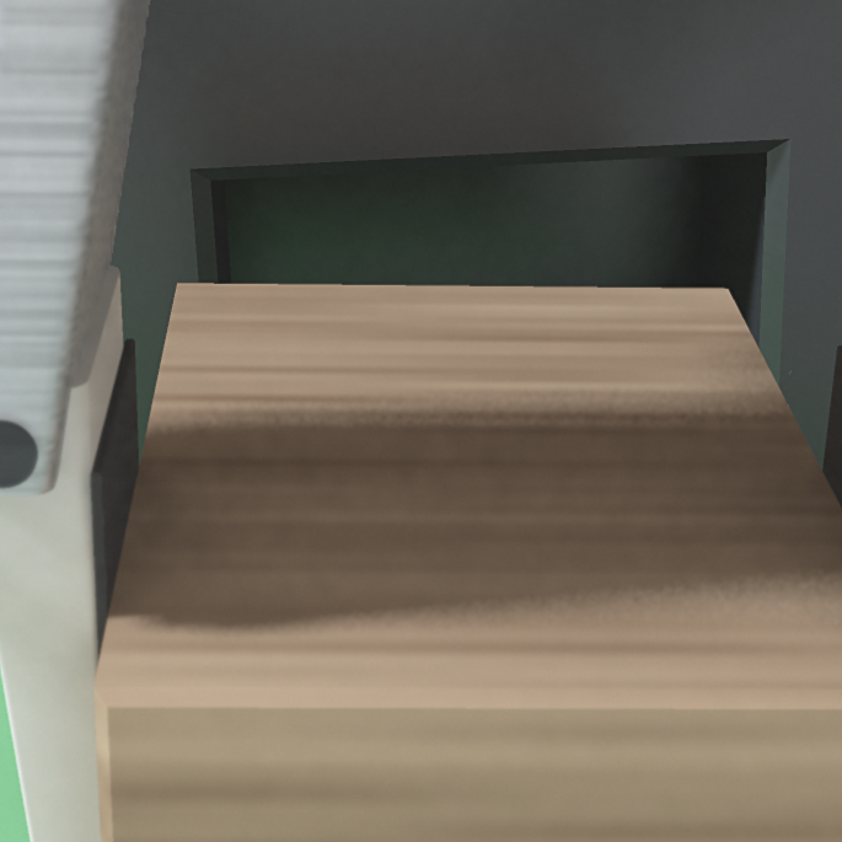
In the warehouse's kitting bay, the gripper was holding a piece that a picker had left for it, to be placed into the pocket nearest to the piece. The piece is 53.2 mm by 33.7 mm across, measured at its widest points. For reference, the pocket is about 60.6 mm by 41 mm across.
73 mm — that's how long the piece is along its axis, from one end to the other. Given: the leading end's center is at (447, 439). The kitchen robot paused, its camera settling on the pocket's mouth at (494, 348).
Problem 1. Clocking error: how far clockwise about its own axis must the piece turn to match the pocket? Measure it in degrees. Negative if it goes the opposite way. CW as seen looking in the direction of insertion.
-3

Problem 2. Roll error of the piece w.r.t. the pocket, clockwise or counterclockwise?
Clockwise

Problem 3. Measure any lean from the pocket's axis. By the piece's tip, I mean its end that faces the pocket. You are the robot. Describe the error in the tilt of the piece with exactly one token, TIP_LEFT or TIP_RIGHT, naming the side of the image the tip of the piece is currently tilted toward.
TIP_RIGHT

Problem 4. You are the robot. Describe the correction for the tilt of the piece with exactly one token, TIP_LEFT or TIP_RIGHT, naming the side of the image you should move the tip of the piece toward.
TIP_LEFT
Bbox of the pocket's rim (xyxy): [209, 157, 771, 527]
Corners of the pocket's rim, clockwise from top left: (209, 186), (771, 157), (756, 497), (235, 527)
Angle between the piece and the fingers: 90 degrees
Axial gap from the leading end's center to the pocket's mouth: 23 mm
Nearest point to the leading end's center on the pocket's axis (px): (519, 437)
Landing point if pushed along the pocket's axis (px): (430, 350)
